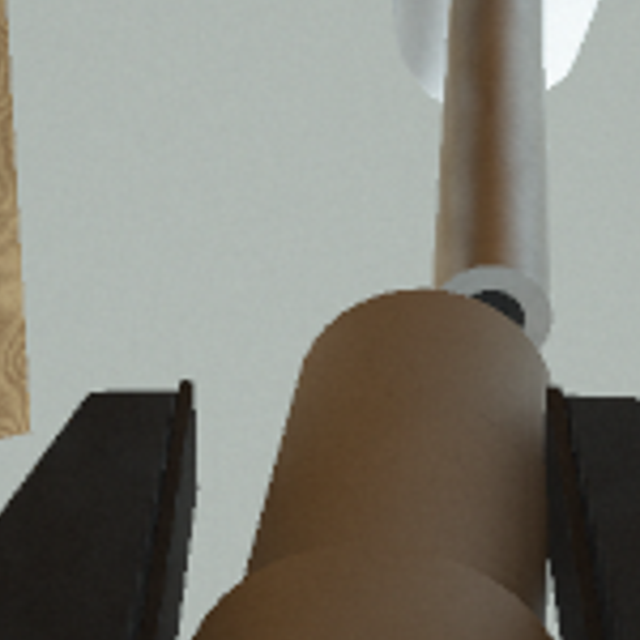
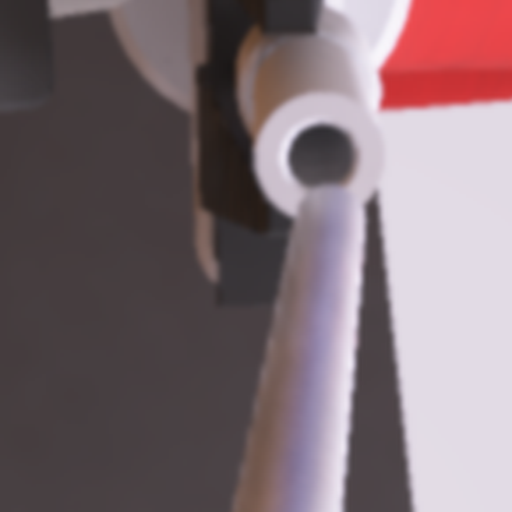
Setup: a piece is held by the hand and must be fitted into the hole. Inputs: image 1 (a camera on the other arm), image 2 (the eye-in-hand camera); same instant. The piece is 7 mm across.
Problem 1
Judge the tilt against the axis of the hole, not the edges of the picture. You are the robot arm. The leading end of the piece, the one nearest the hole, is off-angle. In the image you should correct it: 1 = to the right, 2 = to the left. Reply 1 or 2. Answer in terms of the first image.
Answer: 2
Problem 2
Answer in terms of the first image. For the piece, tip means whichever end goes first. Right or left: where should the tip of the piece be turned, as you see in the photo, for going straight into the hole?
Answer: left
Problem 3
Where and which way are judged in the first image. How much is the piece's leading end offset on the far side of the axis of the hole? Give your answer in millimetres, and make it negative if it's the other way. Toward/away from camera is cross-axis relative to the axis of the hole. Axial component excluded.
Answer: 0
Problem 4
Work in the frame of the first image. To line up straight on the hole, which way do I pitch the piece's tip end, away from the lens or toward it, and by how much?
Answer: Toward the lens, 5°
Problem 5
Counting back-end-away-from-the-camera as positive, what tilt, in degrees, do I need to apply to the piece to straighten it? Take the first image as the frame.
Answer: 5 degrees
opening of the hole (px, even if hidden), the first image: (425, 406)
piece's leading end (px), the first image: (491, 318)
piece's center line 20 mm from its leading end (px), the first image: (493, 157)
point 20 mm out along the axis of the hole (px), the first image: (449, 250)
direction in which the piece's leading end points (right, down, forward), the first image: [-0.06, 0.58, -0.81]
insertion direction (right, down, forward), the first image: [-0.11, 0.49, -0.86]
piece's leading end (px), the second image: (329, 219)
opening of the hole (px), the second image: (320, 158)
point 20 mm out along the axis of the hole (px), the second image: (331, 217)
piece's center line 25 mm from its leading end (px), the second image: (318, 296)
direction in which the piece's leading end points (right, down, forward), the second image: [0.09, -0.46, 0.88]
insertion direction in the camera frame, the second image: [-0.01, -0.50, 0.86]
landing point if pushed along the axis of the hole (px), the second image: (323, 185)
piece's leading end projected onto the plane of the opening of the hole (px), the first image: (480, 415)
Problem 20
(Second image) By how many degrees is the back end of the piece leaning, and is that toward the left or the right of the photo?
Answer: 5°, toward the left.
